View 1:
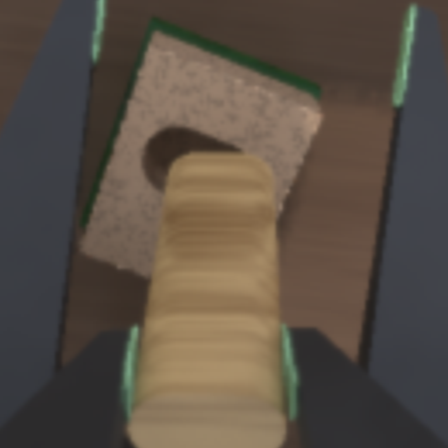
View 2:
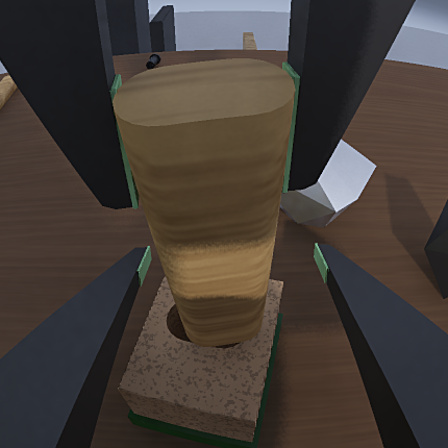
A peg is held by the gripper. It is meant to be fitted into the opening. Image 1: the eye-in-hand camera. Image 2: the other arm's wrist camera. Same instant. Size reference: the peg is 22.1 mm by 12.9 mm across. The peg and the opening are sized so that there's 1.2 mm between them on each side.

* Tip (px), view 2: (223, 323)
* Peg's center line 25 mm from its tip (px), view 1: (217, 243)
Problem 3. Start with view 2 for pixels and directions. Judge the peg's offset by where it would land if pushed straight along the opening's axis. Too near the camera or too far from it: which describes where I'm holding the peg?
Too near the camera.
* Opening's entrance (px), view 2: (207, 322)
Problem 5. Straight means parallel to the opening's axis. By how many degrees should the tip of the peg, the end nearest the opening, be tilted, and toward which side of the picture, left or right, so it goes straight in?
2° to the left
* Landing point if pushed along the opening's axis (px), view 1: (220, 179)
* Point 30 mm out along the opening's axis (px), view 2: (200, 251)
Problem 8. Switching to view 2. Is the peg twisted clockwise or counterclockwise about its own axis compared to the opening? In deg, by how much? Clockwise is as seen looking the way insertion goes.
22° counterclockwise
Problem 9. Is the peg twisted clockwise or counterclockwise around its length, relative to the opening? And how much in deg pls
22° counterclockwise
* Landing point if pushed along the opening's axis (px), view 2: (223, 326)
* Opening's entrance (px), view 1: (198, 170)
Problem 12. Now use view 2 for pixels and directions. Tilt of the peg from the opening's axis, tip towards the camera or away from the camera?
Away
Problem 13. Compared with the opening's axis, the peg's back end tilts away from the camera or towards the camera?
Towards
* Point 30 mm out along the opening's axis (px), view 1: (198, 214)
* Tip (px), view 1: (220, 181)
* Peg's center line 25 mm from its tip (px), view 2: (219, 283)
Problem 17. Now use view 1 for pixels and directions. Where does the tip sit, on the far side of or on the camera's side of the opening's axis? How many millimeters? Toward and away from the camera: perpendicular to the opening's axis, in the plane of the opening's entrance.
2 mm to the far side
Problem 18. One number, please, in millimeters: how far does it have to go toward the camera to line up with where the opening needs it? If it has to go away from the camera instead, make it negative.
+2 mm
